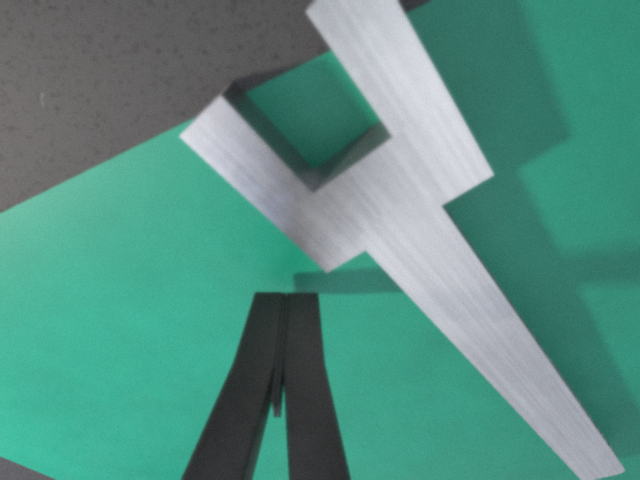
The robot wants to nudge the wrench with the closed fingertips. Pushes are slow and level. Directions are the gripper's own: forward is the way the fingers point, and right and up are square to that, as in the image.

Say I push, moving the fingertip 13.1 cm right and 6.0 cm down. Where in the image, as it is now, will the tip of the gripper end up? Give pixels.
[579, 396]

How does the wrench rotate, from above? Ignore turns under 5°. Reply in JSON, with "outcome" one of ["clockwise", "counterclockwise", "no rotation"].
{"outcome": "counterclockwise"}

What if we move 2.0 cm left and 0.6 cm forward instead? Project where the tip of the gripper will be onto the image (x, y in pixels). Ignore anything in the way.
[234, 289]

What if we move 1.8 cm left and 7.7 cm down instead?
[256, 411]

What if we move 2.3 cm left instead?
[221, 301]
